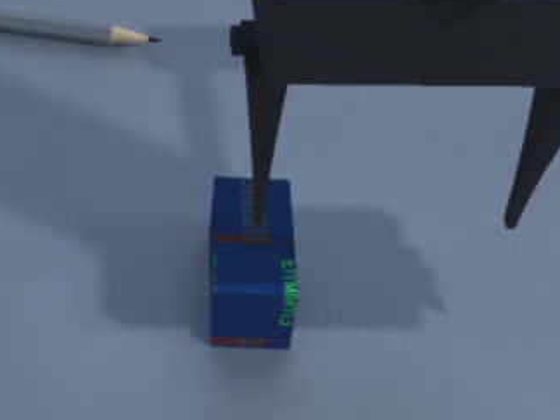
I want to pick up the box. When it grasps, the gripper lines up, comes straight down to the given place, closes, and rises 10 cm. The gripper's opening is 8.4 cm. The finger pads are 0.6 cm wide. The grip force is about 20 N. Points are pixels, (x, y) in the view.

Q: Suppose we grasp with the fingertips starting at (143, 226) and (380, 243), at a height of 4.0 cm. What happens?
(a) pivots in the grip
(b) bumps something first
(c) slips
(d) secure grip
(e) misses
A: e
